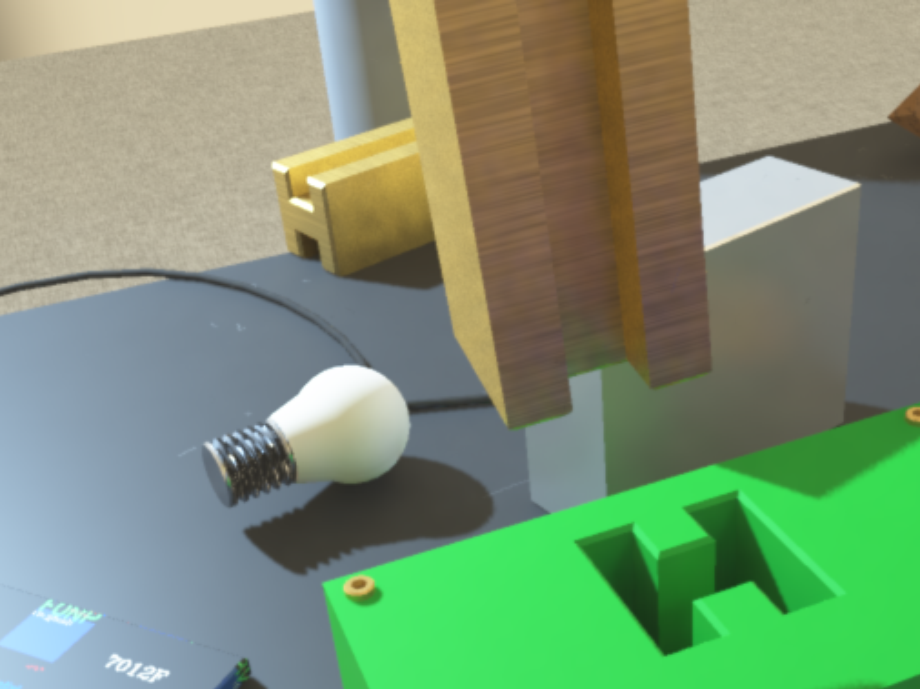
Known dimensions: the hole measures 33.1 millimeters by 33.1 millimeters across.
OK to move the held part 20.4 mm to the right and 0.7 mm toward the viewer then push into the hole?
Not yet. Swing the held part's upper end 4 degrees to the right, pivoting on its tip. Twist it 5 degrees anticlockwise, as seen from its upper end. Then make that move, and guide it straight in.
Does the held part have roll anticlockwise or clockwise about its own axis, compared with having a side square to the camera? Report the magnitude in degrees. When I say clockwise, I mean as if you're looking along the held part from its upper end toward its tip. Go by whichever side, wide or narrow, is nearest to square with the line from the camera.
anticlockwise, 15 degrees
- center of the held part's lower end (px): [577, 358]
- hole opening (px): [704, 566]
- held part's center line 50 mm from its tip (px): [535, 48]
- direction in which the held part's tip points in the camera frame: [0.14, 0.82, 0.55]
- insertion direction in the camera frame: [0.07, 0.84, 0.53]
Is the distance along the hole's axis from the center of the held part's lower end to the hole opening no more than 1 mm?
no
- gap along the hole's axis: 42.1 mm
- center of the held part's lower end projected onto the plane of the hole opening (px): [588, 565]
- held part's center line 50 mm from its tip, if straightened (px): [560, 43]
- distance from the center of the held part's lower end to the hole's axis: 20.4 mm
